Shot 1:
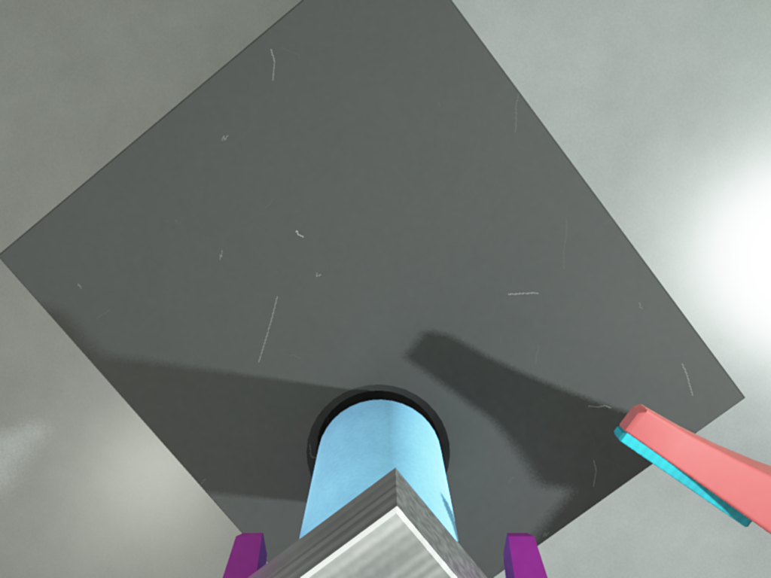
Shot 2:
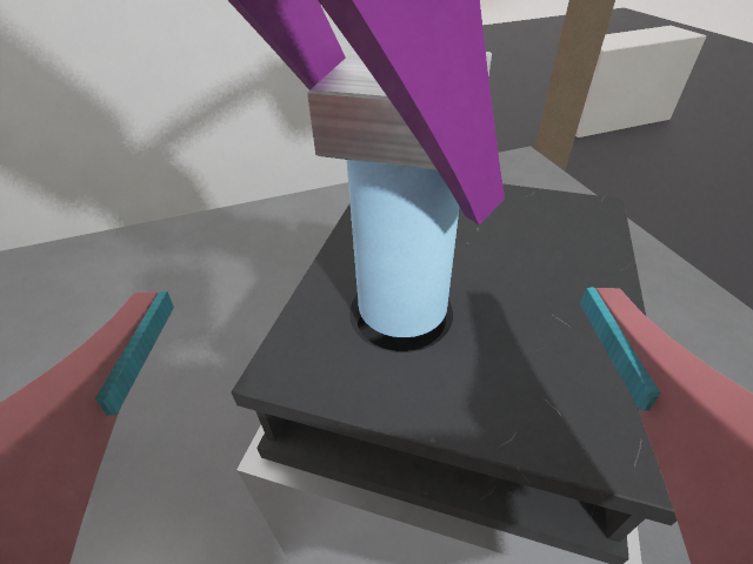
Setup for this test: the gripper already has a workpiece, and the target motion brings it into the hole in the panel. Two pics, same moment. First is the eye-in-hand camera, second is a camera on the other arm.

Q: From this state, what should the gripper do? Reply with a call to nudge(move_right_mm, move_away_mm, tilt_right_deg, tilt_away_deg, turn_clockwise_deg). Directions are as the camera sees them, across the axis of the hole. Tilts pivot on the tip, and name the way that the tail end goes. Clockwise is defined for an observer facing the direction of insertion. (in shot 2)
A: nudge(-0.5, 0.1, 0, 0, 0)
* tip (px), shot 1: (379, 458)
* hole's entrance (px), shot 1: (378, 453)
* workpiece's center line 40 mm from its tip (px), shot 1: (378, 552)
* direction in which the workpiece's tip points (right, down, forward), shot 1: [0.00, -0.17, 0.99]
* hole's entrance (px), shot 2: (401, 311)
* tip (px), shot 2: (402, 303)
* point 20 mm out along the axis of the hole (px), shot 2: (401, 262)
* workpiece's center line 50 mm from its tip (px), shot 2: (405, 150)
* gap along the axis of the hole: 3.8 mm
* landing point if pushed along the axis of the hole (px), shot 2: (402, 311)
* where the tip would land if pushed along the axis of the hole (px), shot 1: (379, 452)
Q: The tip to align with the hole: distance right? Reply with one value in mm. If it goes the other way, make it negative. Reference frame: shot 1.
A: -0.3
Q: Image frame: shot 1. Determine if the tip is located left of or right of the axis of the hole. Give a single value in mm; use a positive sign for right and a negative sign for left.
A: 0.3
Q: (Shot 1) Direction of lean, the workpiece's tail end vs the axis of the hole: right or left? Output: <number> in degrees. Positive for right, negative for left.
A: 0
